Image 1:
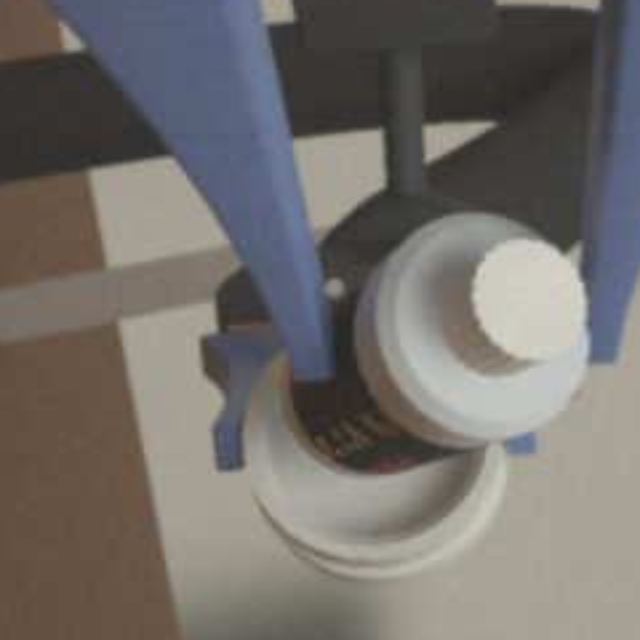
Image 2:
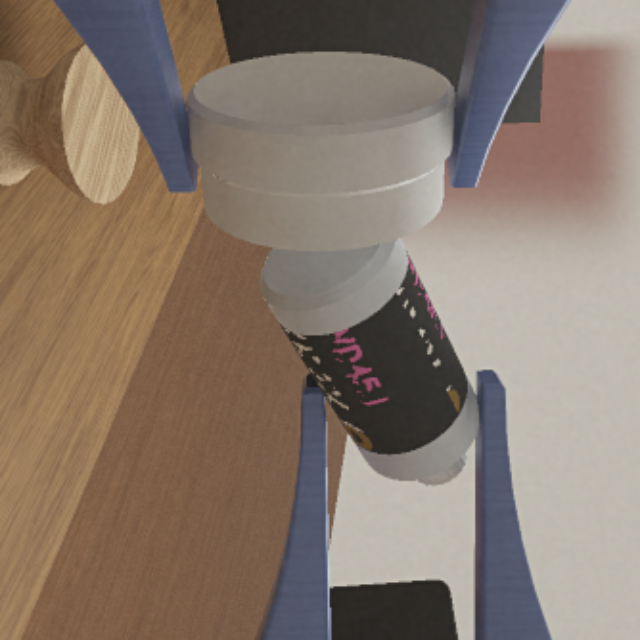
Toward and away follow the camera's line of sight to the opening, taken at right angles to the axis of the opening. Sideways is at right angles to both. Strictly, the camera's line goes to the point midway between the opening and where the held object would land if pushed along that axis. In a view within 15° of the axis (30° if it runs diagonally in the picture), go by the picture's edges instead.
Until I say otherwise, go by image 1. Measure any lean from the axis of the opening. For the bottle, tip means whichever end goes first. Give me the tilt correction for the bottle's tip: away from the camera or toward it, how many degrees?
Toward the camera, 15.7°
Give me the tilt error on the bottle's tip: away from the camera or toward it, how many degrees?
Away from the camera, 15.7°
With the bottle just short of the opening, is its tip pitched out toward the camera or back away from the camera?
Back away from the camera
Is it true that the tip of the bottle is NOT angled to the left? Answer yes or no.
no
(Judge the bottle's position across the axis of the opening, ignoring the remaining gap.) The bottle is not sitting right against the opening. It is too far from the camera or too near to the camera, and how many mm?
Too far from the camera, by 4 mm.
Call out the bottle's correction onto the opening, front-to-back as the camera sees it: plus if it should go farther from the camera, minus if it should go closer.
-4 mm
